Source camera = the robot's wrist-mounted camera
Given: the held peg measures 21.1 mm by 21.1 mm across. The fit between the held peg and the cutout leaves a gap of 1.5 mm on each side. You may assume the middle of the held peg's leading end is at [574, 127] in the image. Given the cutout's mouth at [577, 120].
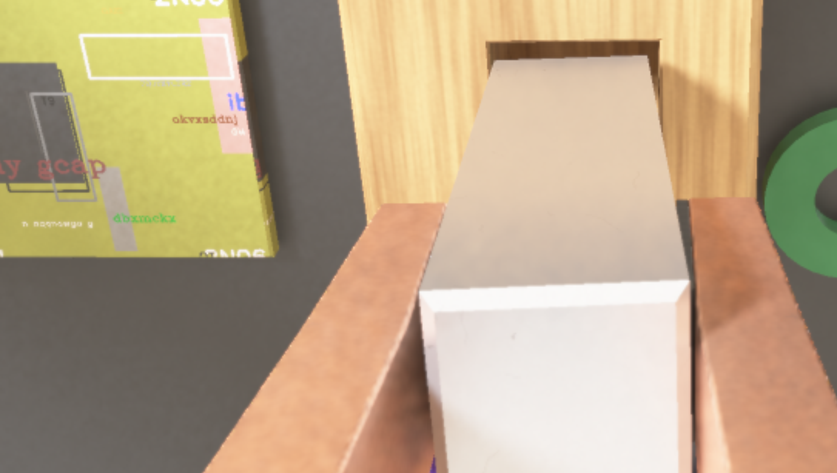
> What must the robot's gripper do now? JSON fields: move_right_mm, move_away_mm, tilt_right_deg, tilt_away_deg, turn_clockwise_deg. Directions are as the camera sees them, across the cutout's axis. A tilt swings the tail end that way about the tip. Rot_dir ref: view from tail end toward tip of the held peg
{"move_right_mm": 0.3, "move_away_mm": 0.3, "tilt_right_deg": -2, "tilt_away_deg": 7, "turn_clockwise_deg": 1}
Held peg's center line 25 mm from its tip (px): [571, 191]
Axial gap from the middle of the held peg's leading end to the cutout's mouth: 3.3 mm
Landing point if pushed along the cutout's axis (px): [575, 118]
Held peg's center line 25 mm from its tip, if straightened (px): [562, 212]
